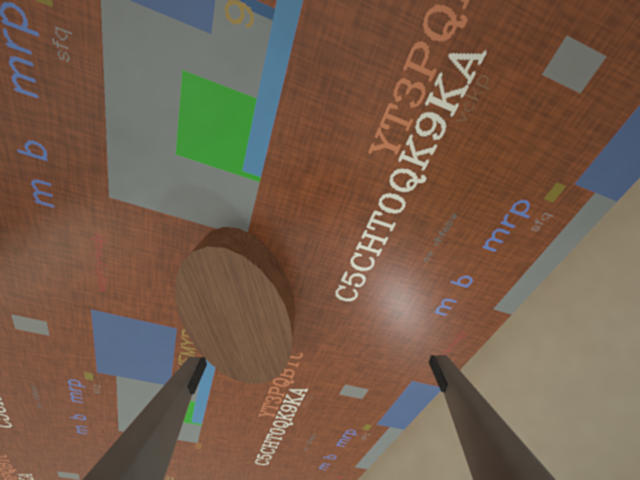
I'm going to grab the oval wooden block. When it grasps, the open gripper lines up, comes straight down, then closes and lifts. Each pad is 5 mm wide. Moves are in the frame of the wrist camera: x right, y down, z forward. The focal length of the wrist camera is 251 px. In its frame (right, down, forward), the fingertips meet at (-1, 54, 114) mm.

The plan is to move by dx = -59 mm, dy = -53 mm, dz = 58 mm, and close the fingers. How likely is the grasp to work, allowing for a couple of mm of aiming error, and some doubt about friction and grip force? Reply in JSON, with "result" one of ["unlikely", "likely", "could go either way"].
{"result": "unlikely"}

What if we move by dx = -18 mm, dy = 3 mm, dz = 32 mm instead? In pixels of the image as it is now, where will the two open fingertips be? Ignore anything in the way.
(201, 339) and (374, 338)

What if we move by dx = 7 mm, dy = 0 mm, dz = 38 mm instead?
(246, 329) and (412, 328)

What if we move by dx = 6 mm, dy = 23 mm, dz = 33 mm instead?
(241, 373) and (414, 372)
